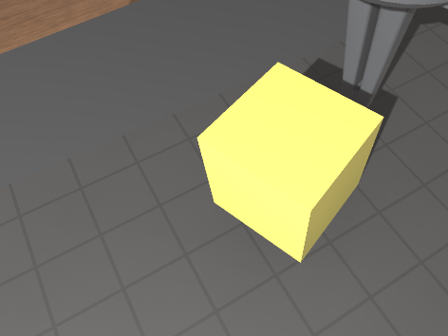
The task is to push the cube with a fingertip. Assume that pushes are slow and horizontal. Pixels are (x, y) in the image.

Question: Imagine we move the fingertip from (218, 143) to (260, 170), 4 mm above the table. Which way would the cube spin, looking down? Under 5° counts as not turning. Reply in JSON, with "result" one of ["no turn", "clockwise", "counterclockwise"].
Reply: {"result": "no turn"}
